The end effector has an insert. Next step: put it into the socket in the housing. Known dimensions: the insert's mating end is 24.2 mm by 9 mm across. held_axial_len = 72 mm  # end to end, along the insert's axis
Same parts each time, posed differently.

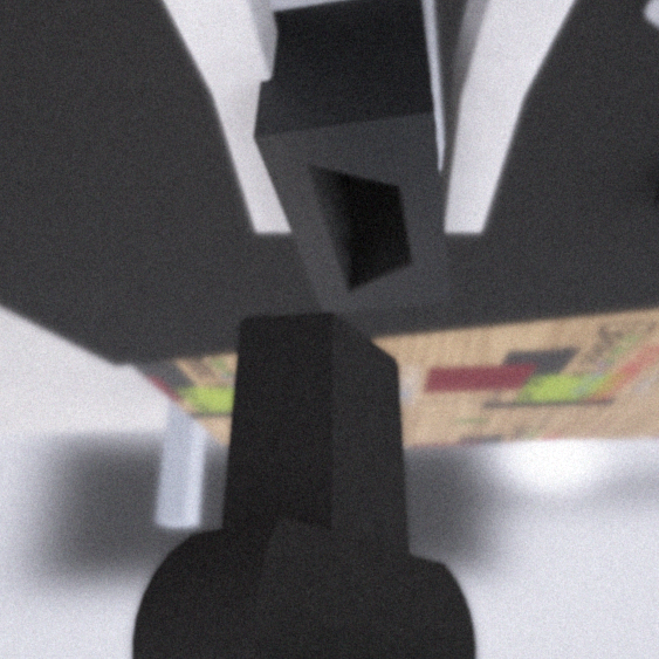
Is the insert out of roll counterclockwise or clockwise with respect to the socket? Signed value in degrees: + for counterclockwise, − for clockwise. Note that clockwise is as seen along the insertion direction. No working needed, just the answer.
22.9
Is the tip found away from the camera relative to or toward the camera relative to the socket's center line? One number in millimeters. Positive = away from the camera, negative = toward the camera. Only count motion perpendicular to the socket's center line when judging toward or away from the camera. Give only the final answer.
2.6
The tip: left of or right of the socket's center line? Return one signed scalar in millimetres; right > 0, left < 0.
-4.1
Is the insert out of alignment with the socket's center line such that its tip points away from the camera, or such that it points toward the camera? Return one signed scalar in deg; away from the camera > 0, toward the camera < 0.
-2.7
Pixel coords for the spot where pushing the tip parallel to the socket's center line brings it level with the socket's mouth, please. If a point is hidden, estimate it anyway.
(338, 245)
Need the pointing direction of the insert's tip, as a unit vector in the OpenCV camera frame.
[-0.03, -0.86, 0.52]
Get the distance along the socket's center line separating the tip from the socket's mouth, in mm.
15.8 mm

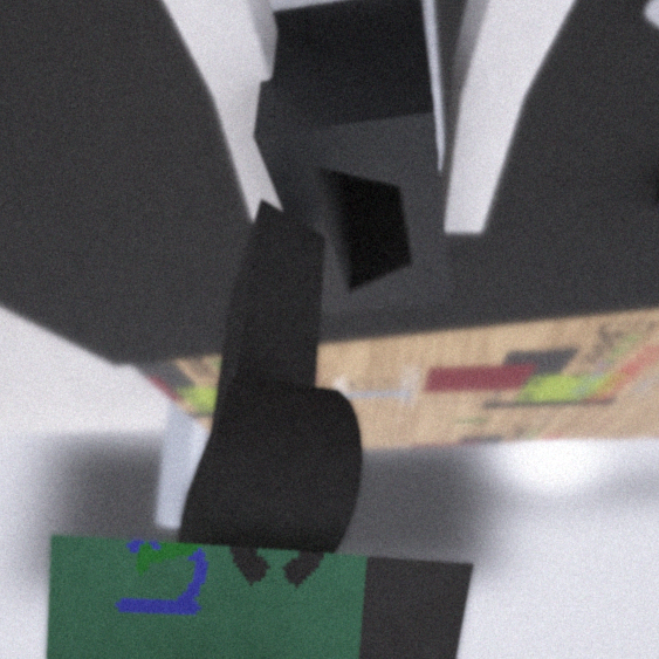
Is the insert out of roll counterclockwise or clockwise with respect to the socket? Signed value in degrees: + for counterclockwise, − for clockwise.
-28.2
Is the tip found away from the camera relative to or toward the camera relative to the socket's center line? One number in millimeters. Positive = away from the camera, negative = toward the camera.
2.7
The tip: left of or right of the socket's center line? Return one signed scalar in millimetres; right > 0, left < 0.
-11.8
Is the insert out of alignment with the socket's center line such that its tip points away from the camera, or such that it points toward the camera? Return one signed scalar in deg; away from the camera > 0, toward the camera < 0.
-4.6
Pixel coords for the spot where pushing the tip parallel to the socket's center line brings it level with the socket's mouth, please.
(279, 242)
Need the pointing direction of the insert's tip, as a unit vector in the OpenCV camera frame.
[0.02, -0.87, 0.49]
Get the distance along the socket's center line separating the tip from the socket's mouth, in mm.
2.7 mm

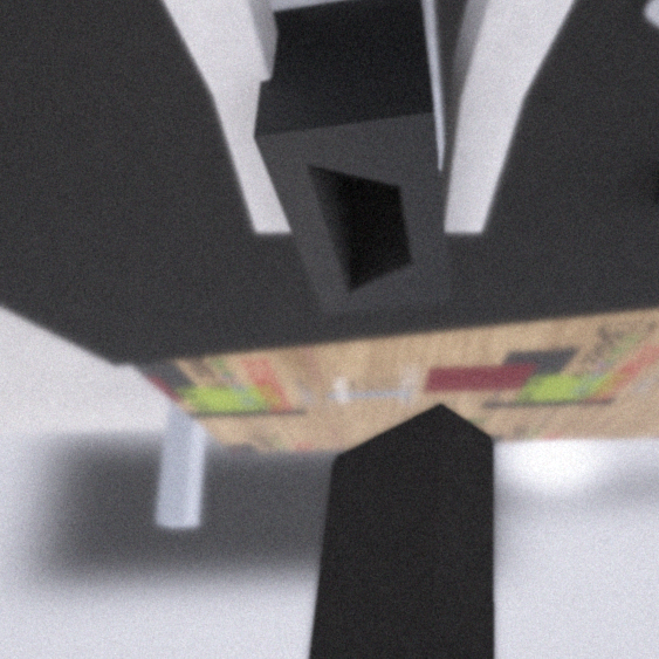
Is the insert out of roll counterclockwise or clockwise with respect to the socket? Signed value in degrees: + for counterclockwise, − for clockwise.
-35.5
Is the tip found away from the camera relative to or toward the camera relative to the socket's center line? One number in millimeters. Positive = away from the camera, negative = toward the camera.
-0.3
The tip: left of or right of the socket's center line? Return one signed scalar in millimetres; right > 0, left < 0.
4.7
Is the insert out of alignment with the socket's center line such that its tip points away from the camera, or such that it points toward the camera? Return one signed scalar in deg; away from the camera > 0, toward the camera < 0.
-4.8
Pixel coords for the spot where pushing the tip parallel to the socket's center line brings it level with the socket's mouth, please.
(404, 230)
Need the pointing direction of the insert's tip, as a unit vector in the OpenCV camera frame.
[0.09, -0.87, 0.48]
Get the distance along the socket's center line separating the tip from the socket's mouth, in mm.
29.2 mm

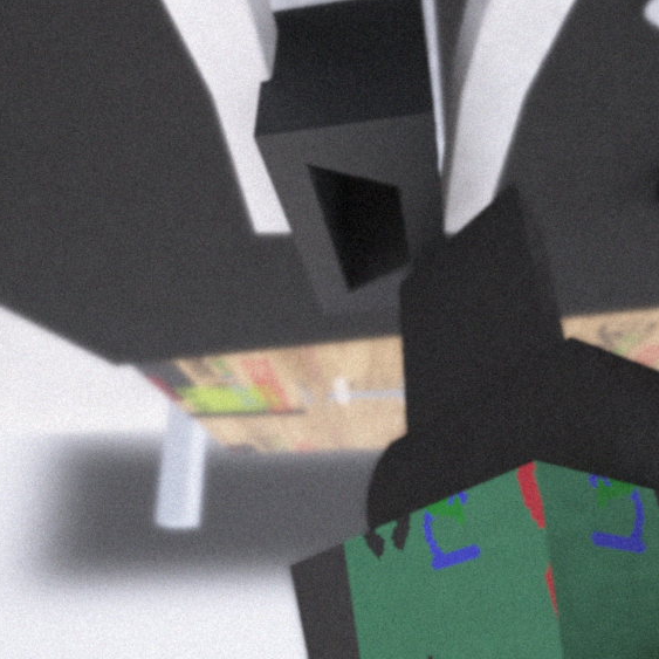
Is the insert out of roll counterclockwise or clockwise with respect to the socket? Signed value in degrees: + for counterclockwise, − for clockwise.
-41.4
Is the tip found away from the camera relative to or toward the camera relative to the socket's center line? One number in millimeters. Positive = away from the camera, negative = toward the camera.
4.0
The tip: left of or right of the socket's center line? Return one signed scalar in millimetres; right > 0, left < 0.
14.2
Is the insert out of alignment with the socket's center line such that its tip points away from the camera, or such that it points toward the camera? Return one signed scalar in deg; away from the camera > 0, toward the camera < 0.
0.2
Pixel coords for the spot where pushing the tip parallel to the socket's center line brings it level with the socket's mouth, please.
(476, 242)
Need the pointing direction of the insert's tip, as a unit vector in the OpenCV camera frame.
[-0.01, -0.83, 0.56]
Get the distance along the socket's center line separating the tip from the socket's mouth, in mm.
0.9 mm

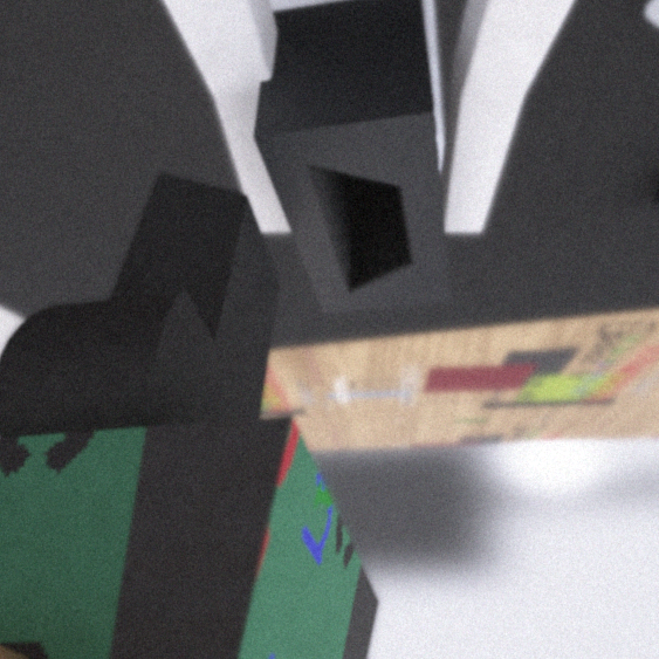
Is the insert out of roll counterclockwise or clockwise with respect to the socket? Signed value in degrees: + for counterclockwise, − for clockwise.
0.0
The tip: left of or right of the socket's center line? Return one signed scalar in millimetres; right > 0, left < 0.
-17.6
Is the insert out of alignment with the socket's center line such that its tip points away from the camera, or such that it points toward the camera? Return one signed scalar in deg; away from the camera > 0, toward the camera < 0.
7.6
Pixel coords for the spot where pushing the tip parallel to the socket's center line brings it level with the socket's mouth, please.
(233, 228)
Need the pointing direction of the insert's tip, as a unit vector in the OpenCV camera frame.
[0.01, -0.75, 0.66]
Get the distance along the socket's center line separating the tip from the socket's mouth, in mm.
2.3 mm

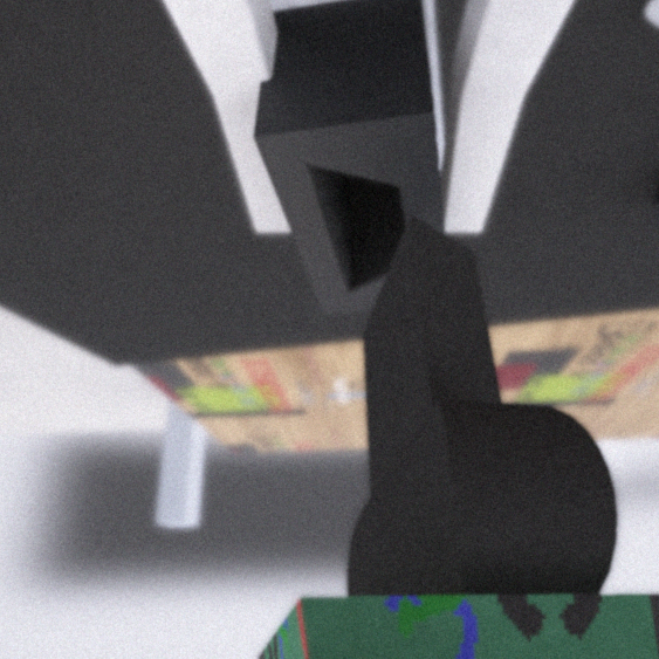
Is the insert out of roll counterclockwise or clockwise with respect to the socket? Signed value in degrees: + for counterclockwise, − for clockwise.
-21.7
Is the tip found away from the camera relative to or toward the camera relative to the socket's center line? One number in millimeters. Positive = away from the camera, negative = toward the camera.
-0.6
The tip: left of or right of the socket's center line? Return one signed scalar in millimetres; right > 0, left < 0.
6.1
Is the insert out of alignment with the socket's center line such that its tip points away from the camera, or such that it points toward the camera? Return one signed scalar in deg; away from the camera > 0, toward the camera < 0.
0.4
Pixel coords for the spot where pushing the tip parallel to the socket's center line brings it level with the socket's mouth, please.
(414, 227)
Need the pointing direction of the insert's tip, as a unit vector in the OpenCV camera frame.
[-0.05, -0.83, 0.56]
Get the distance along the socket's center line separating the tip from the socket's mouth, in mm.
8.8 mm

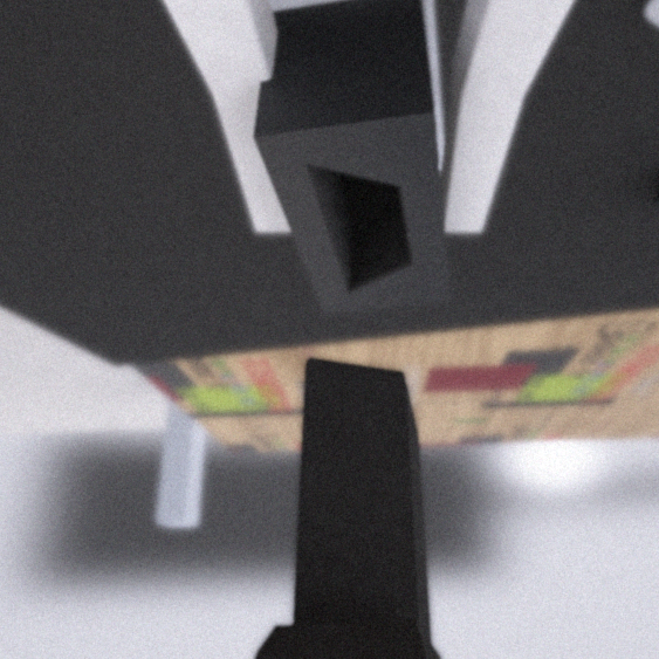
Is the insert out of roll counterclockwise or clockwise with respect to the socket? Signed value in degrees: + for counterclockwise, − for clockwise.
0.0
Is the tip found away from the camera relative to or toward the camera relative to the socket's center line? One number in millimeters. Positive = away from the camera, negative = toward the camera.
0.0
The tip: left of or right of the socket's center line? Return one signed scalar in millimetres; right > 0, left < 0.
0.0
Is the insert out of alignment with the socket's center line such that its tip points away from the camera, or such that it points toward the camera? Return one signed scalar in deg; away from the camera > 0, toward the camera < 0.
0.0
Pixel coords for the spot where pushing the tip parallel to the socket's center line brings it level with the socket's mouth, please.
(368, 232)
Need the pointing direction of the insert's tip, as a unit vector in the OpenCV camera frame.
[-0.01, -0.83, 0.56]
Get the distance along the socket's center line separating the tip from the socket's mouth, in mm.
24.6 mm

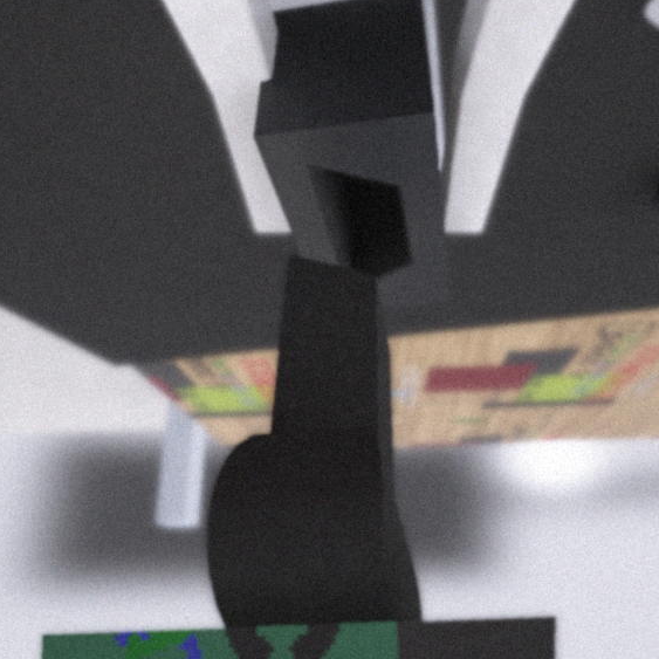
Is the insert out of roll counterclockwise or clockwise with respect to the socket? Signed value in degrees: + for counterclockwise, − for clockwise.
-1.0
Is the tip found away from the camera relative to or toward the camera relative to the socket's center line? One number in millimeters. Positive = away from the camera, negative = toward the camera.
1.8
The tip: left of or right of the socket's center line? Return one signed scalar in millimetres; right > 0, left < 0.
-2.7
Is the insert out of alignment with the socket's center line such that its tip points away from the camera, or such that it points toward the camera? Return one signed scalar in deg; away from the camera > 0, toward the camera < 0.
4.4
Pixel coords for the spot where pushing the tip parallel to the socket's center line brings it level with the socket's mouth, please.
(347, 241)
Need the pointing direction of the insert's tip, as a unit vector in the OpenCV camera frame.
[0.00, -0.79, 0.62]
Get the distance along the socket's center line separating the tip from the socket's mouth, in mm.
11.7 mm
